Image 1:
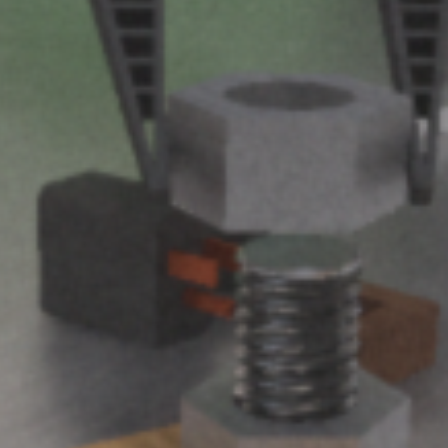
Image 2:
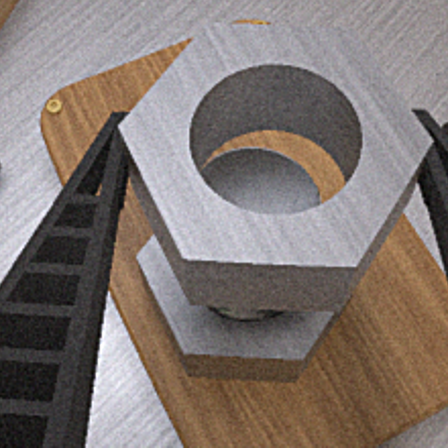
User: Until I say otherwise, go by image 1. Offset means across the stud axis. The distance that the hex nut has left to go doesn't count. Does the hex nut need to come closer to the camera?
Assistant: Yes.

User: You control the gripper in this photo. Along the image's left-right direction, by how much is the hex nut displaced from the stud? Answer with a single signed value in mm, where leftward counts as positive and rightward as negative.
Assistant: +3.0 mm

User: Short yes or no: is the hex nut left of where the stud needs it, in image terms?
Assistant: Yes
